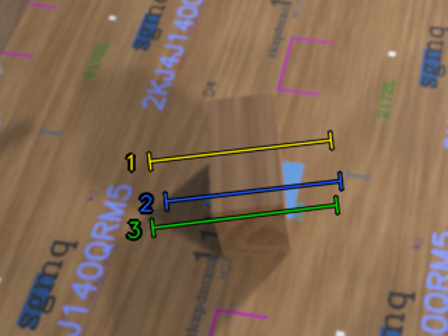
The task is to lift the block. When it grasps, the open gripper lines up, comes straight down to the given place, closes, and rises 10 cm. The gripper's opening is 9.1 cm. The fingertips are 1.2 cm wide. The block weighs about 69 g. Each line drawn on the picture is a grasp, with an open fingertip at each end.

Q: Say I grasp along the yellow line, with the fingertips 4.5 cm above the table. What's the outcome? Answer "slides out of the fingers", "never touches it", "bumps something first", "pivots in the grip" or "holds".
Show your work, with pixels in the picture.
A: Open fingertips: (149, 161) and (330, 140)
Way in: clear.
The fingers overlap it by 0.7 cm from their tips.
Width at the pads: 3.3 cm
Once gripped, the pads press on it head-on.
Weight: about 69 g
Center of mass: (249, 176), 0.4 cm horizontally from the middle of where it's gripped
The pads can hold that.
Answer: holds
